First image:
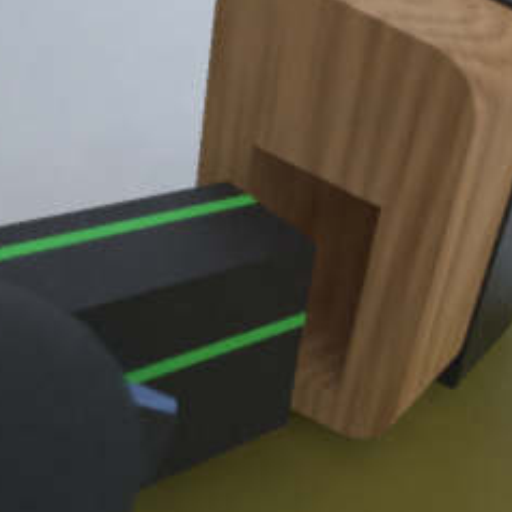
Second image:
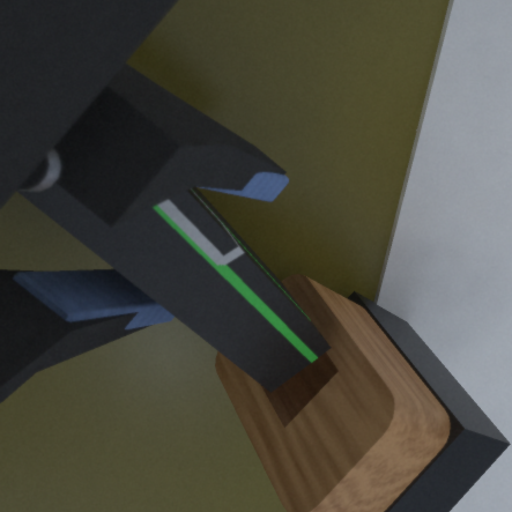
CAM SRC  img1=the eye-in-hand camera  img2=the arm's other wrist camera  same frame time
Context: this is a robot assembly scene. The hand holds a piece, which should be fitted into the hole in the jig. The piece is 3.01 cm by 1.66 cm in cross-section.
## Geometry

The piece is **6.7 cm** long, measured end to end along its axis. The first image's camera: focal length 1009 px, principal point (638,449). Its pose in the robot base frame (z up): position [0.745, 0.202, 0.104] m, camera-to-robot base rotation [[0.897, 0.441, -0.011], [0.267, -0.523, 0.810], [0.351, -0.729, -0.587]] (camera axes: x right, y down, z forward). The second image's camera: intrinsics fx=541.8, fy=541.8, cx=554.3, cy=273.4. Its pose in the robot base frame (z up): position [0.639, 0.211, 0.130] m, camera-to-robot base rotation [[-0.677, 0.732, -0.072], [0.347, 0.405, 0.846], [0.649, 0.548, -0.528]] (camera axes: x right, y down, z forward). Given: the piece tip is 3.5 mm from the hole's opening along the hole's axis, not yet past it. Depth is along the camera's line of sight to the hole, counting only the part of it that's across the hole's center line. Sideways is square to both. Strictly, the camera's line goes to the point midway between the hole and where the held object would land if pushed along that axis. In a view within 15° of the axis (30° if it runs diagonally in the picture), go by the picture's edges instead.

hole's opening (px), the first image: (298,279)
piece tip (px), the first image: (259,308)
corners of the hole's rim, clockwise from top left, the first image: (253,144), (381,207), (337,397), (225,341)
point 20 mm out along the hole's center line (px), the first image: (209,342)
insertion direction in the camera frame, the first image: [0.27, -0.52, 0.81]
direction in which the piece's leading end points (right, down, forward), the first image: [0.52, -0.37, 0.77]
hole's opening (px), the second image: (286,357)
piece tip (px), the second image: (276,333)
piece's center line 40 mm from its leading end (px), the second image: (169,229)
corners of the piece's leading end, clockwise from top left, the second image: (225,320), (281,282), (331,348), (271,392)
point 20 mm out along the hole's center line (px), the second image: (218,333)
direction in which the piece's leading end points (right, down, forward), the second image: [0.13, 0.60, 0.79]
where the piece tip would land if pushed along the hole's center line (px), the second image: (287,337)
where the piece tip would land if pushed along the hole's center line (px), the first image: (273,298)

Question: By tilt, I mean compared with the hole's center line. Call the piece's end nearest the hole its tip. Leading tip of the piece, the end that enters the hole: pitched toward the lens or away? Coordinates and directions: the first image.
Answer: Toward the lens

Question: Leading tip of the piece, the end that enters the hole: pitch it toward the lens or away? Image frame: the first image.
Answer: Away

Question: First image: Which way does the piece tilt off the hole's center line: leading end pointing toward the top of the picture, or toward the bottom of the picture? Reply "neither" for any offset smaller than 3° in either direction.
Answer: down

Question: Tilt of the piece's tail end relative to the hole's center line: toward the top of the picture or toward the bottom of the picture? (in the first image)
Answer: up

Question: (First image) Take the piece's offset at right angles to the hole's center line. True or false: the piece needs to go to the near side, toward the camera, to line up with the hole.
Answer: True

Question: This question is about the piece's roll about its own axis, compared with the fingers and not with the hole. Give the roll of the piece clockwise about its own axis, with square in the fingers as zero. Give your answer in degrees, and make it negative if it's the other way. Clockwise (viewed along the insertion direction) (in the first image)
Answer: -2
